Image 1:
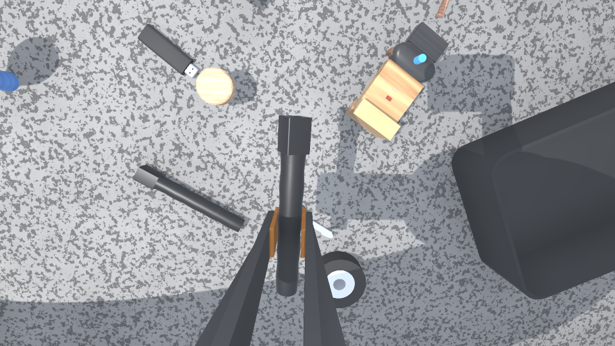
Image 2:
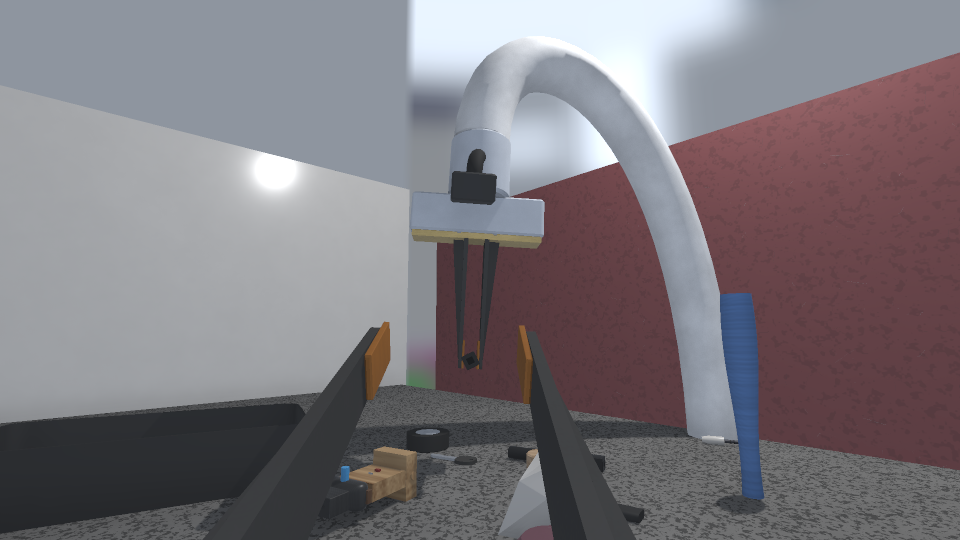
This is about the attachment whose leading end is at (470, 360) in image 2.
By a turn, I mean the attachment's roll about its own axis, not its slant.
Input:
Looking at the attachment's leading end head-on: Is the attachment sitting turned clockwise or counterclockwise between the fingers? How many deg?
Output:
Counterclockwise, 30°
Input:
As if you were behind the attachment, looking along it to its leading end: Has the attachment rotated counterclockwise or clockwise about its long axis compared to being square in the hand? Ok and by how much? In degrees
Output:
Clockwise, 30°
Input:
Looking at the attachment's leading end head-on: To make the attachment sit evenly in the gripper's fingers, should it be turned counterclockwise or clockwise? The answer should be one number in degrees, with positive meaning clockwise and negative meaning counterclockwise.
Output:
30
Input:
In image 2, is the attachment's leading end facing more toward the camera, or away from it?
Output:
Toward
